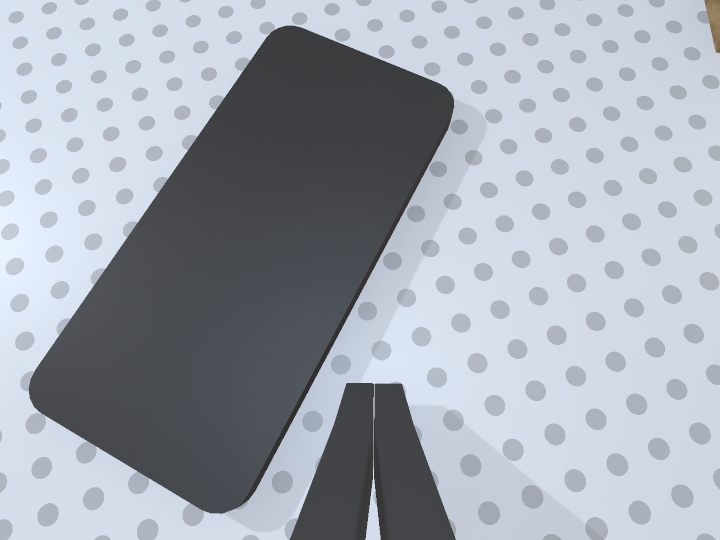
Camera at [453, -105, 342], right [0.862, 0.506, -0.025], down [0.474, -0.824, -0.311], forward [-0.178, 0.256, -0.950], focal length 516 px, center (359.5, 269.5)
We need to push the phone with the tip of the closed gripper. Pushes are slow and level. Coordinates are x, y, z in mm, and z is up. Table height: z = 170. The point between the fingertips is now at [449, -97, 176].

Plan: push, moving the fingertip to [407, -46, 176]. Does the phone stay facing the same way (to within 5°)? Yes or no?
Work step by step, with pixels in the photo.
The push goes from [373, 408] to [343, 218].
In the photo, it goes mostly up.
The center of mass is at [261, 237].
The push's line passes right of the center of mass.
Pushing up, right of the center of mass, turns it counterclockwise.
Answer: No
